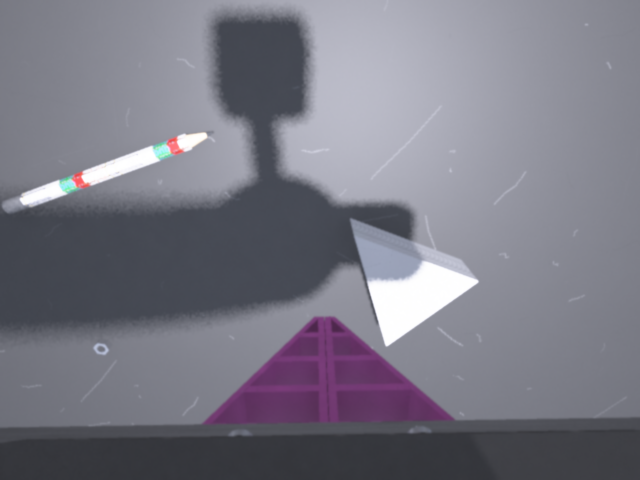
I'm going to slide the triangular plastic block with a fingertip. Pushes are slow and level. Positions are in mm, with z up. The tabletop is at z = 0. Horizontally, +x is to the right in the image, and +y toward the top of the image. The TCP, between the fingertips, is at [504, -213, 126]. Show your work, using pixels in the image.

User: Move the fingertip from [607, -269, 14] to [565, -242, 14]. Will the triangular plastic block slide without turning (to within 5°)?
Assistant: Center of mass: [401, 278]
Path: [472, 291] to [414, 257]
Looking along the push, its line passes 17 mm right of the center of mass.
Pushing on the right turns it counterclockwise.
Answer: No
